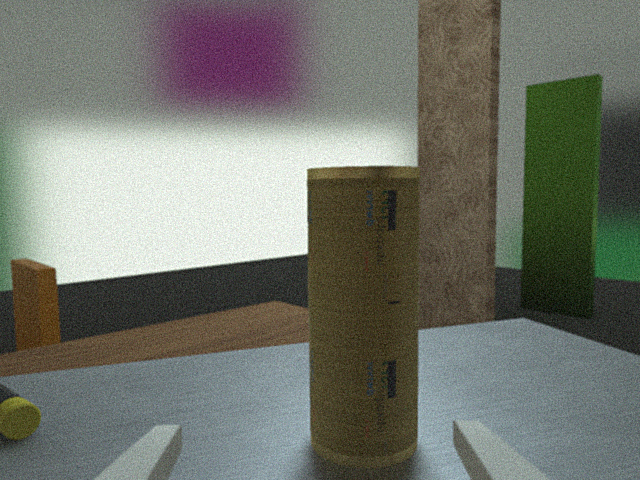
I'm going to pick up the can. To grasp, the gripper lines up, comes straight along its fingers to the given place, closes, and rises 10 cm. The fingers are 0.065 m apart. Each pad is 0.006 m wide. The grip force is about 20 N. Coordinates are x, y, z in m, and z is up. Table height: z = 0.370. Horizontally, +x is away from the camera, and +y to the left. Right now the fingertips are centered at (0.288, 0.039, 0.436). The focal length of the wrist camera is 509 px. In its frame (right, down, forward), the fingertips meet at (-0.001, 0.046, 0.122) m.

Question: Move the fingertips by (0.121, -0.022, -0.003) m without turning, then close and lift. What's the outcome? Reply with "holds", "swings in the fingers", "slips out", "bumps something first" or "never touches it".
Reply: holds

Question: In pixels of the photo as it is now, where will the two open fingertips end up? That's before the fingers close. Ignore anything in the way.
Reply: (297, 318) and (433, 316)

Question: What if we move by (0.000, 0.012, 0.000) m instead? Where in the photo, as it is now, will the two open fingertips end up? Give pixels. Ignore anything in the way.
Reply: (132, 436) and (403, 431)

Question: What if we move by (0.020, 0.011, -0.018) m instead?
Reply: (166, 462) and (396, 458)
